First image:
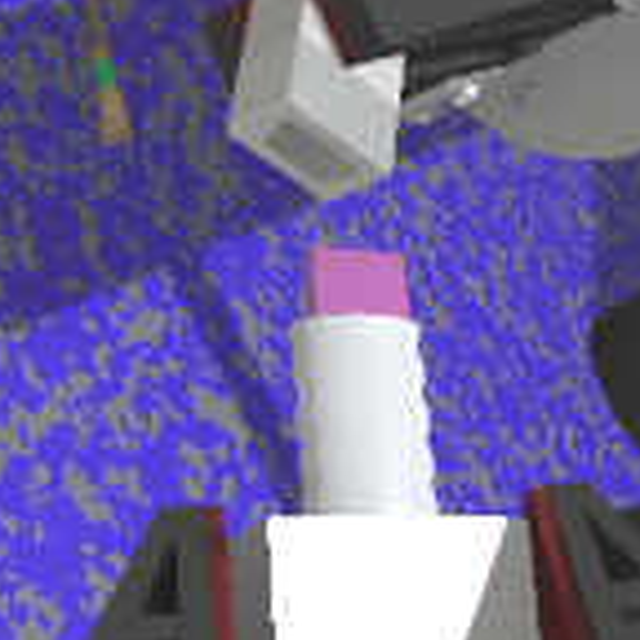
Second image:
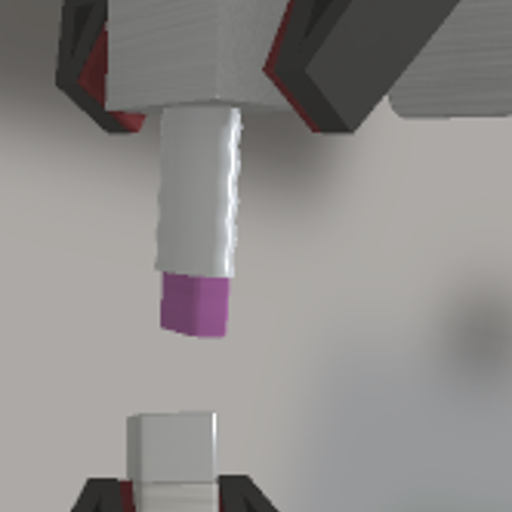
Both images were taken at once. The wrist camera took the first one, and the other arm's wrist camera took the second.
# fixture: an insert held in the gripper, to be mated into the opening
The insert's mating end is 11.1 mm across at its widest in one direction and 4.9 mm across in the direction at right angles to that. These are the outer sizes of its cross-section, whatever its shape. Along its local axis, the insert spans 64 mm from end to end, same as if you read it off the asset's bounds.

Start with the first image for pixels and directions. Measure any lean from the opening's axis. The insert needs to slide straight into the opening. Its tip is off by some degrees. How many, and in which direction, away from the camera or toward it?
8.7 degrees, toward the camera.
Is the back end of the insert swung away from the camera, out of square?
Yes
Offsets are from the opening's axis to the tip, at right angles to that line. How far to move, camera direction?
2 mm toward the camera.
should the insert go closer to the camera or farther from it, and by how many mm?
closer to the camera, 2 mm
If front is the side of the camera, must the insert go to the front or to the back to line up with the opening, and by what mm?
To the front, 2 mm.
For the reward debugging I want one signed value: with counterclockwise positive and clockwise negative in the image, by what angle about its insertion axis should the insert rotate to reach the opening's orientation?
-23.1°
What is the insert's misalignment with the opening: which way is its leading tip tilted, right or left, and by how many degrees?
Left, 12.9 degrees
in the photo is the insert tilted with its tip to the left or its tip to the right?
left
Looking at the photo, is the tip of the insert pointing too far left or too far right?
It's pointing too far left.
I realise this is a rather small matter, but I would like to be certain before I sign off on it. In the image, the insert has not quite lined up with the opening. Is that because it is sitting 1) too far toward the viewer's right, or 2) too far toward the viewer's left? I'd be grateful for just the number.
1
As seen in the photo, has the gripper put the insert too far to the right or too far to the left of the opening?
It has put it too far to the right.
